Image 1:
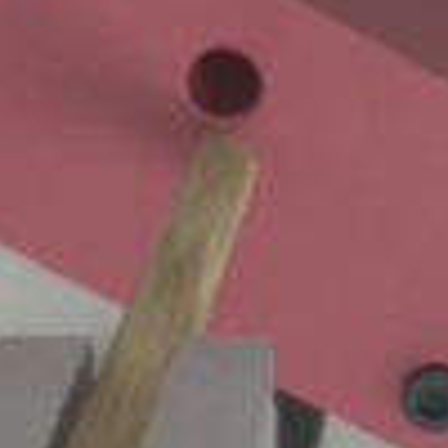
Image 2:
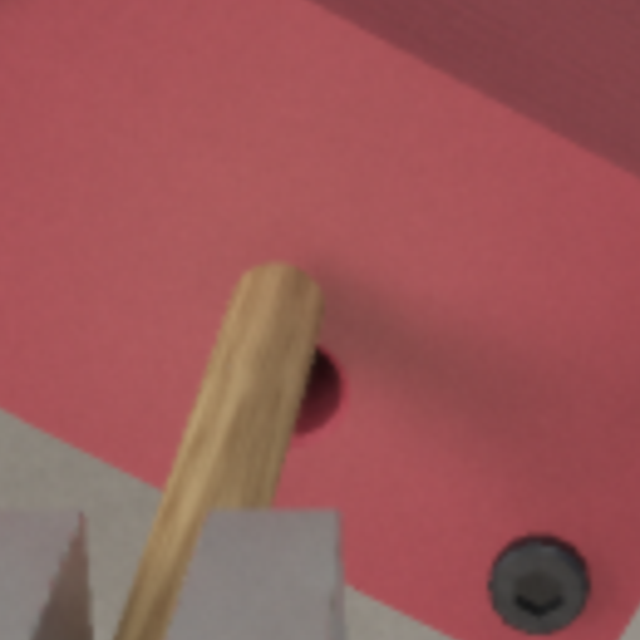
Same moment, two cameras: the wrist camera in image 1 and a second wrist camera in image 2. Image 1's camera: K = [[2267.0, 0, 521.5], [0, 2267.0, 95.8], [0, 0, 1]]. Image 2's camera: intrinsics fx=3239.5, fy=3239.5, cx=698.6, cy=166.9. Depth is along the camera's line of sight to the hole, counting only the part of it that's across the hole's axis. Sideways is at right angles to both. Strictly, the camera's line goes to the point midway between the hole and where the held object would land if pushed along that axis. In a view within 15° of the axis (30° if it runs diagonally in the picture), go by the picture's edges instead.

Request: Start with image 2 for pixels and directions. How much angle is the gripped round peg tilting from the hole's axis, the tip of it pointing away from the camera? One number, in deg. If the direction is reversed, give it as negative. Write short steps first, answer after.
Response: Tip at [278, 306]
20 mm back along its center line: [224, 479]
If it were straight, that would be at [224, 468]
The difference has a component of 10.5 px further from the camera
At about 19.76 px/mm, that's 10.5 / 19.76 = 0.5 mm
Its tail end leans asin(0.5 / 20) = 1° that way, so its tip points nearer to the camera
Final answer: -1

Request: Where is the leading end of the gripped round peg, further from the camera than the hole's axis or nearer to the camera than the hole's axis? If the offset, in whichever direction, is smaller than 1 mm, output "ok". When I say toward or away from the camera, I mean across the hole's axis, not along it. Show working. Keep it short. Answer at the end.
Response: Image 2: tip at [278, 306], hole at [289, 392]
Image 1: tip at [223, 165], hole at [222, 85]
Let g be the gap along the axis, d the offset away from image 2's camera, and s the offset to the right in image 2
s ≈ -1.9 mm
In image 2 it looks -4.1 mm out along the axis: 0.41 g + 0.91 d + 0.01 s = -4.1
In image 1 it looks 5.4 mm out along the axis: 0.34 g - 0.94 d + 0.07 s = 5.4
Solving: g = 1.7 mm, d = -5.3 mm
Final answer: Nearer
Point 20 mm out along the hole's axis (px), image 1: [183, 181]
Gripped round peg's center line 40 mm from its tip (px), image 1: [136, 392]
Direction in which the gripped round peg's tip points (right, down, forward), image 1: [0.00, -0.29, 0.96]
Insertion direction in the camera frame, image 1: [0.00, -0.32, 0.95]
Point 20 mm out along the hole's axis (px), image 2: [238, 561]
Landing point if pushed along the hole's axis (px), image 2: [282, 293]
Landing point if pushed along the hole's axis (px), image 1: [226, 156]
